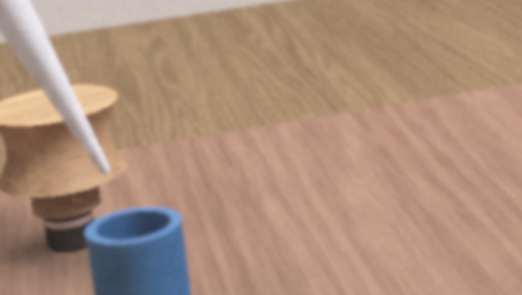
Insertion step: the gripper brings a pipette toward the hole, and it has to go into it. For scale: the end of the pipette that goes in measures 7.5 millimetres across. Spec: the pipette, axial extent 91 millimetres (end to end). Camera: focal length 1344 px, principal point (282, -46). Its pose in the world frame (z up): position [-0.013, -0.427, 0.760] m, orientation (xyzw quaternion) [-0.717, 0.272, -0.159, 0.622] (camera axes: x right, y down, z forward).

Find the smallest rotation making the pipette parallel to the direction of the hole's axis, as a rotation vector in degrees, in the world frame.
[4, 21, 0]
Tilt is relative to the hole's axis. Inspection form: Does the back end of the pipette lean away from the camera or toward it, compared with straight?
The back end leans 6° toward the camera.
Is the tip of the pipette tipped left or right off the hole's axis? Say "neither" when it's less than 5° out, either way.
right
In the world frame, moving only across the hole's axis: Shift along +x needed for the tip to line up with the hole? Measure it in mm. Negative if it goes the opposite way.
4.6
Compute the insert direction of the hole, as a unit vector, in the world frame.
[0.00, 0.00, -1.00]
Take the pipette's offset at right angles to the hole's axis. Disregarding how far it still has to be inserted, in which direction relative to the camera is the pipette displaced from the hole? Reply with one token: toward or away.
toward
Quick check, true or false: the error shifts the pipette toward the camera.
True
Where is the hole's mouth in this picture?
(133, 224)
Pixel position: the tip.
(105, 171)
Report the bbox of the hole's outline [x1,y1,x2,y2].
[95, 210, 171, 240]
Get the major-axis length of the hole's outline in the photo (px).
77 px
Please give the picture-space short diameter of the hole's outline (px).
27 px
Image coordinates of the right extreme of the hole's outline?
(171, 218)
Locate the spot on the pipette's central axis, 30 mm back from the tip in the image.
(8, 6)
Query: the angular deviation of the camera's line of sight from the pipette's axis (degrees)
67°
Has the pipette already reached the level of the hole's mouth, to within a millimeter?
no
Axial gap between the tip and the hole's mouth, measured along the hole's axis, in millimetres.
10.7 mm
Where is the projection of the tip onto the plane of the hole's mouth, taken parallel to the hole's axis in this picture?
(115, 237)
